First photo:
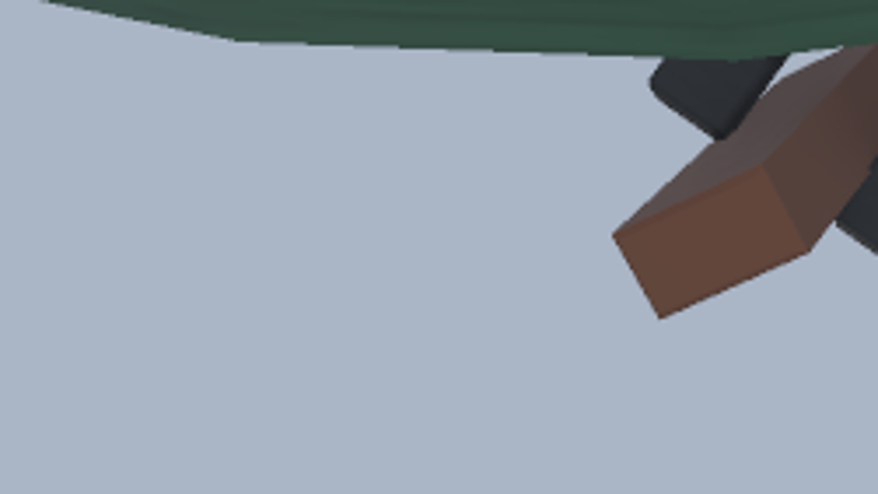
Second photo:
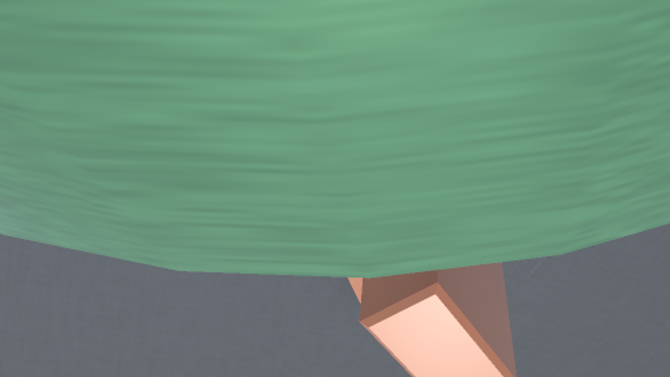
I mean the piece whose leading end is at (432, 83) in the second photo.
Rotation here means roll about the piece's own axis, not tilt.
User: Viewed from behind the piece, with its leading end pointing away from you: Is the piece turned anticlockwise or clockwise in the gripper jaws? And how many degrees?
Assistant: Anticlockwise, 28.9°
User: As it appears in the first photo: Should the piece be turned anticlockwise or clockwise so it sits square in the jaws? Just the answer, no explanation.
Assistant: Anticlockwise
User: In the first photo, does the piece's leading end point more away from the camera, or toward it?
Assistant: Toward
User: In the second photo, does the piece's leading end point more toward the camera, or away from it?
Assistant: Away
